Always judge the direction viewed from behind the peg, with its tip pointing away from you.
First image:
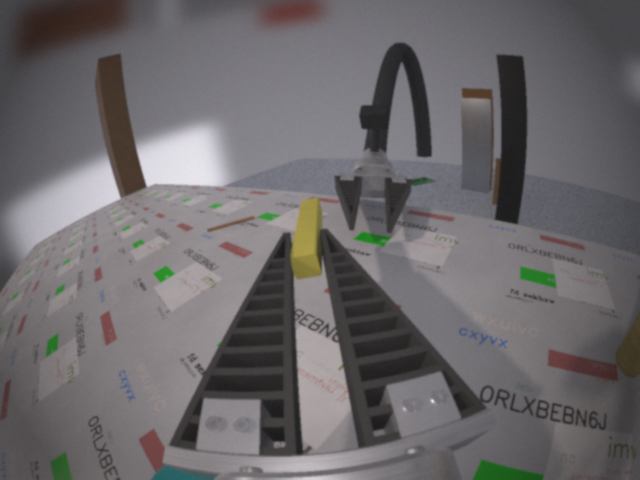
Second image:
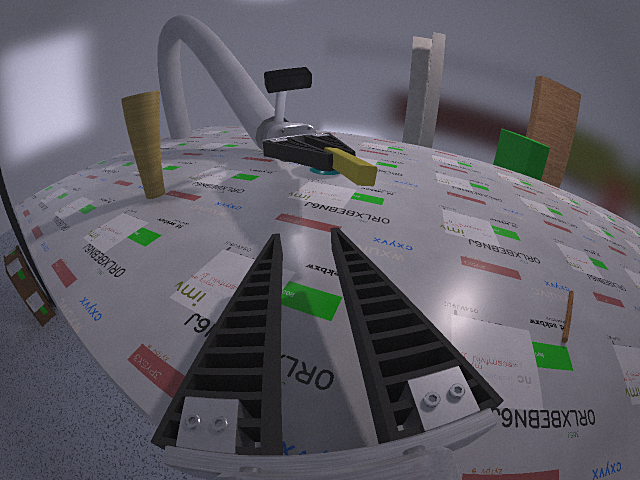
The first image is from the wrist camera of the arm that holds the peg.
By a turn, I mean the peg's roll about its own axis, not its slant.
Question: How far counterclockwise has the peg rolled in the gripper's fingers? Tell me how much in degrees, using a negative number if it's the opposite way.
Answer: 9.6
